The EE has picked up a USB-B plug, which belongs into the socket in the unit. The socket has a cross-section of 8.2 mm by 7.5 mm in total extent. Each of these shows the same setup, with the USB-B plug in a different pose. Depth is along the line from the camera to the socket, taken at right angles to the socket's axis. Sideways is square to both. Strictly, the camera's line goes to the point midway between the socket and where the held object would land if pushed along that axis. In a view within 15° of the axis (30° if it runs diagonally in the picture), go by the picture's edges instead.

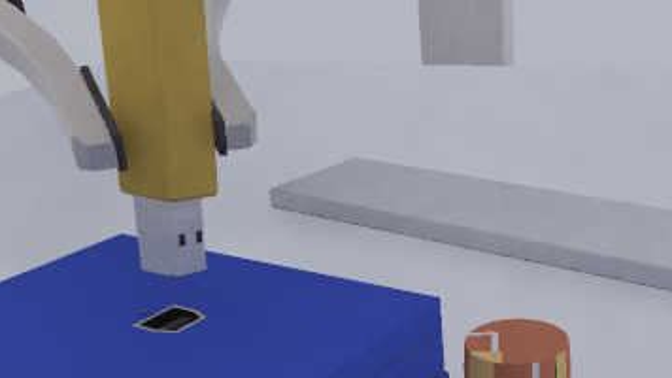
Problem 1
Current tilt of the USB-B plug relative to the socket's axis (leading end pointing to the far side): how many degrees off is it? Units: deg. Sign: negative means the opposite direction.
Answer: -6
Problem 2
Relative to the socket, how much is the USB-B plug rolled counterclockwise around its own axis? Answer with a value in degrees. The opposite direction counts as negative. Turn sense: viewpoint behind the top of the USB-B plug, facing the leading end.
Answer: -1
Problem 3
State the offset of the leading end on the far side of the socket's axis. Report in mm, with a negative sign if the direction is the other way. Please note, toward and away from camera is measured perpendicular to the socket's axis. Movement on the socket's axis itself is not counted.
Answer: -2.9
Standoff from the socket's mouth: 9.5 mm

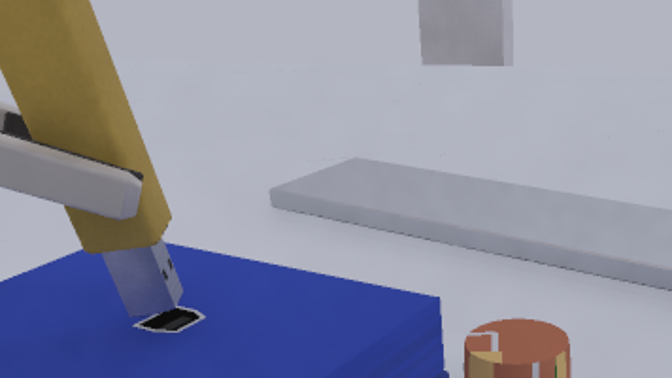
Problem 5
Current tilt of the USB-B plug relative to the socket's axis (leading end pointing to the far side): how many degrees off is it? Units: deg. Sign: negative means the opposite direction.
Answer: 4
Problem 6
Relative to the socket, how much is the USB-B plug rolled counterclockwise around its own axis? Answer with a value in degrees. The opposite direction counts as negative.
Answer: 30
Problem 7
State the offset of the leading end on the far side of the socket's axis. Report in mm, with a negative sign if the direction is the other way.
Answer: -2.1
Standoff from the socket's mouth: 4.2 mm

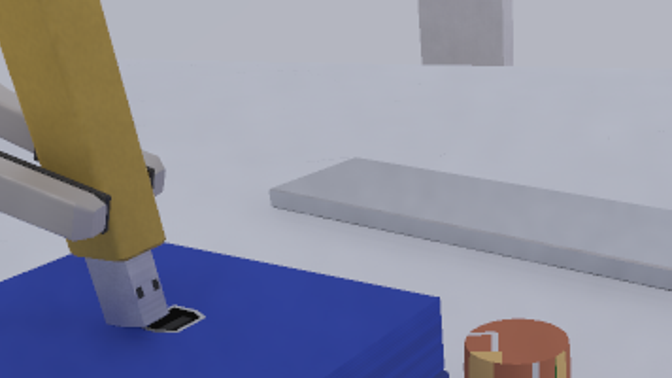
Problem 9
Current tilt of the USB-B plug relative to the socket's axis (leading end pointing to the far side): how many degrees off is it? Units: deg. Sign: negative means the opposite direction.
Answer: -1
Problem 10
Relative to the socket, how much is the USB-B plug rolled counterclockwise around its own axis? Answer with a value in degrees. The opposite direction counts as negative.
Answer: 3
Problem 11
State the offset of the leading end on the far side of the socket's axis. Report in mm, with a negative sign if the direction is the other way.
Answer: -0.8
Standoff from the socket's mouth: 1.6 mm
